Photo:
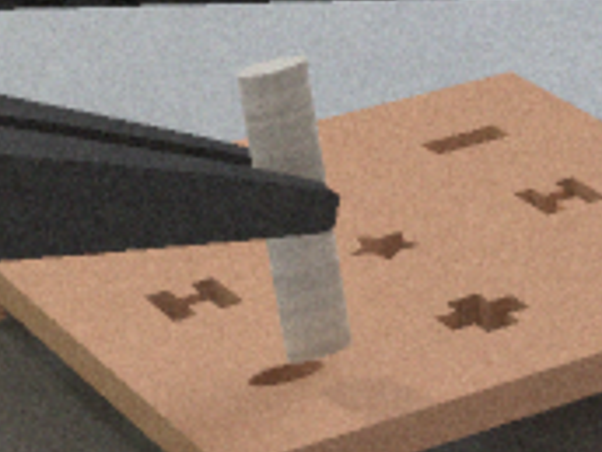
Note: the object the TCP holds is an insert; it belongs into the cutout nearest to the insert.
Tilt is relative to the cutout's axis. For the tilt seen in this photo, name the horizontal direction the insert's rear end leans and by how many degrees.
Left, 1.7°

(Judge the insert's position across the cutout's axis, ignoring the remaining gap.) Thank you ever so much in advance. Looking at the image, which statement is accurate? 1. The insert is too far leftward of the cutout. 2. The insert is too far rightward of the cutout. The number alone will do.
2

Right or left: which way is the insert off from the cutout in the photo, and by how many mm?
Right, 6 mm

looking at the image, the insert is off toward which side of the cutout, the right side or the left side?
the right side
